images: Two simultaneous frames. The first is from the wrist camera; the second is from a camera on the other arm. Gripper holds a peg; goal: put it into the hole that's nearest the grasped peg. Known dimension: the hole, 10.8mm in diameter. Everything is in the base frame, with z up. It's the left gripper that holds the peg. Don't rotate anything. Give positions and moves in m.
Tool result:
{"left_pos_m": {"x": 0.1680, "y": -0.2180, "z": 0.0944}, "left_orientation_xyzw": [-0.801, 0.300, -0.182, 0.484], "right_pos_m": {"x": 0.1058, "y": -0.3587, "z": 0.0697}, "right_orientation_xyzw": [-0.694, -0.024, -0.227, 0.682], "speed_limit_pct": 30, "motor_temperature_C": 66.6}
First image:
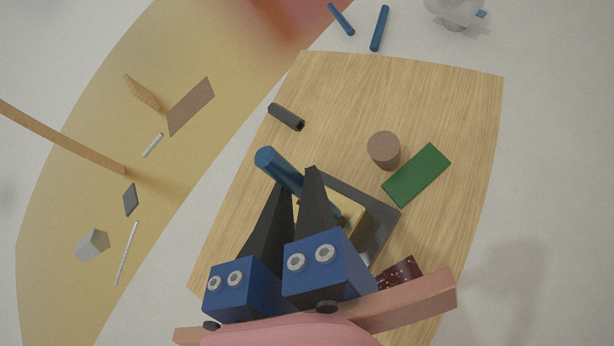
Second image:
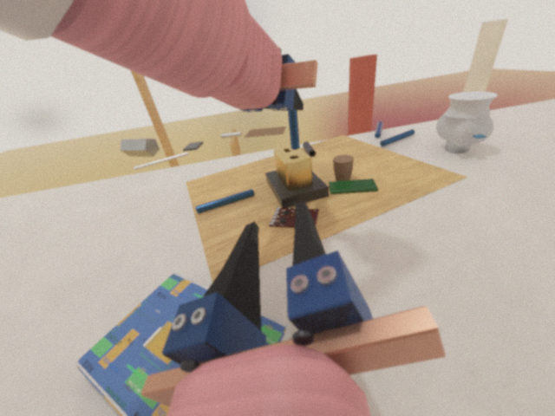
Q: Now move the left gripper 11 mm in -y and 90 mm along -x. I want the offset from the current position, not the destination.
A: {"x": -0.0900, "y": -0.0110, "z": 0.0000}
